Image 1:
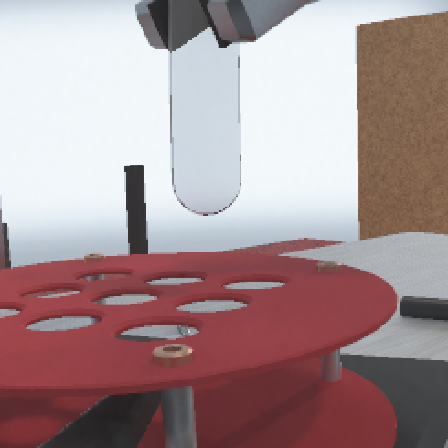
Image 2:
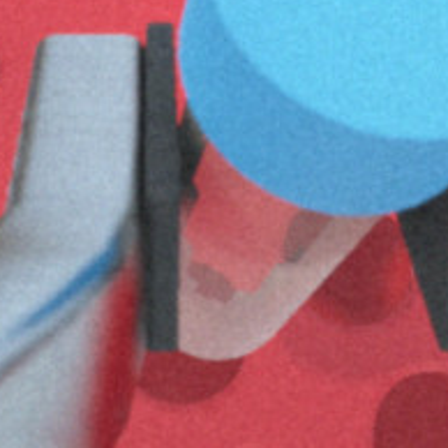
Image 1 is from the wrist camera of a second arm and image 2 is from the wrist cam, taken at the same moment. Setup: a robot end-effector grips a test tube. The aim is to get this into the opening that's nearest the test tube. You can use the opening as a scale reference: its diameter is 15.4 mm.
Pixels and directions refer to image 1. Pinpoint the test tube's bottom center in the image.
(207, 214)
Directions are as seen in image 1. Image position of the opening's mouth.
(211, 301)
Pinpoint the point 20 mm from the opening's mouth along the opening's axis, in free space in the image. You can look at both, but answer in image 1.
(207, 202)
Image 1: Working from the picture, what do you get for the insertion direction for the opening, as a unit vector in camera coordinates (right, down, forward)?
[0.02, 0.99, 0.16]
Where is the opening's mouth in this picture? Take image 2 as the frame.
(181, 326)
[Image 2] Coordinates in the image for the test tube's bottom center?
(206, 293)
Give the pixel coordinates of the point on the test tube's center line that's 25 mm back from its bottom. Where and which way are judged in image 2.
(248, 216)
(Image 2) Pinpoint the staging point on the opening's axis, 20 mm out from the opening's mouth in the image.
(204, 281)
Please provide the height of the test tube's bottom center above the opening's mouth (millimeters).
17.6
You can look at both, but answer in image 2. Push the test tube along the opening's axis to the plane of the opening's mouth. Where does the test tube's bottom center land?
(186, 331)
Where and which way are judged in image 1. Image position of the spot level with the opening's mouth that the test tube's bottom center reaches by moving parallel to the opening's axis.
(211, 300)
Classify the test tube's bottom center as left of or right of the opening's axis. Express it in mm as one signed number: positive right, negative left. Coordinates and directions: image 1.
0.1
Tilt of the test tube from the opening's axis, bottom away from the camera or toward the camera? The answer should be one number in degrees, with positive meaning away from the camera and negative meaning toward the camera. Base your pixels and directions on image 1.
0
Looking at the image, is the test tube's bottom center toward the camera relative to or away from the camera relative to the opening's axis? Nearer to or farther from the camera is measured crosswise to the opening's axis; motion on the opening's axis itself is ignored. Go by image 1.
away
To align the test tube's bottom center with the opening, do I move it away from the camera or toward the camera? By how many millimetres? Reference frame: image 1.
0.7 mm toward
